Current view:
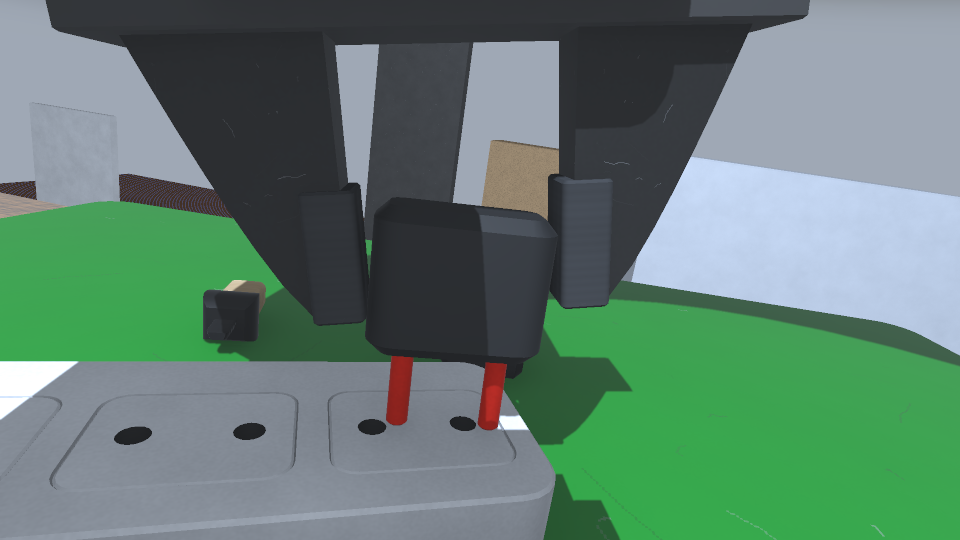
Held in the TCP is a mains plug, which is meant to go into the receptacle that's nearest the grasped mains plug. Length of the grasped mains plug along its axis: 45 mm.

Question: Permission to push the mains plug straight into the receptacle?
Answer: No. Turn the mains plug 10° counterclockwise, as seen from its back end. Shift the mains plug 5 mm left and 1 mm towards the camera. Then push it straight in.

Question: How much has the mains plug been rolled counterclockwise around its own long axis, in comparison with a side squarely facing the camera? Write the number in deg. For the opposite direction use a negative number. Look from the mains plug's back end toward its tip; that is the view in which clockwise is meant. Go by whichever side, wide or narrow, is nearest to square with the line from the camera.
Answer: +6
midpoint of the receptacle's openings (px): (418, 425)
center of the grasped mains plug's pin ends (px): (442, 423)
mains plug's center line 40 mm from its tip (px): (464, 235)
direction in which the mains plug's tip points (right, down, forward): [-0.12, 0.96, 0.25]
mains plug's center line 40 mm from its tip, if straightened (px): (468, 237)
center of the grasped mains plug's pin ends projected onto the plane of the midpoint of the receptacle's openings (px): (442, 425)
